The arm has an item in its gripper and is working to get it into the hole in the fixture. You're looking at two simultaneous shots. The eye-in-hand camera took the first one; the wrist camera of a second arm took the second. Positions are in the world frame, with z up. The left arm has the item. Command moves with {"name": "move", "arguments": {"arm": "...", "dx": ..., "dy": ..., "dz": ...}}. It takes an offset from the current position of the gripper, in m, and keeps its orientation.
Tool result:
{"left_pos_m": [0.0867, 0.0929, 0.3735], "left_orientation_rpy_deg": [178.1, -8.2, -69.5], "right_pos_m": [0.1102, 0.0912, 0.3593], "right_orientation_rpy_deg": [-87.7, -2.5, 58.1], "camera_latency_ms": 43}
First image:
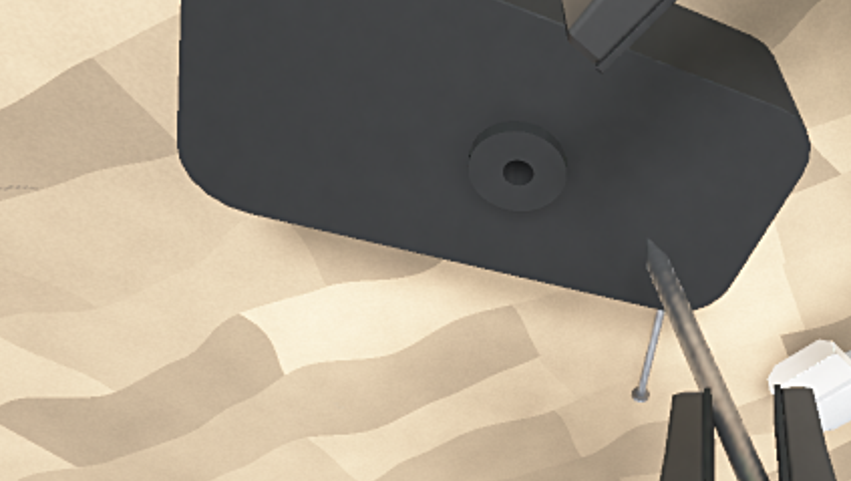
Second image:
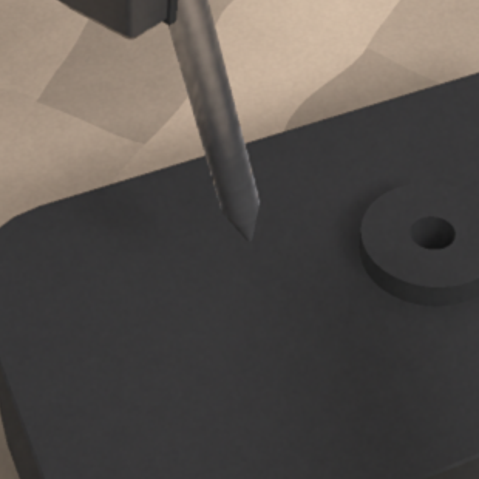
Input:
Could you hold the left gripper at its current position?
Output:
{"name": "move", "arguments": {"arm": "left", "dx": 0.0000, "dy": 0.0000, "dz": 0.0000}}

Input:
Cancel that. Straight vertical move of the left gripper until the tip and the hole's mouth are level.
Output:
{"name": "move", "arguments": {"arm": "left", "dx": 0.0000, "dy": 0.0000, "dz": -0.0101}}
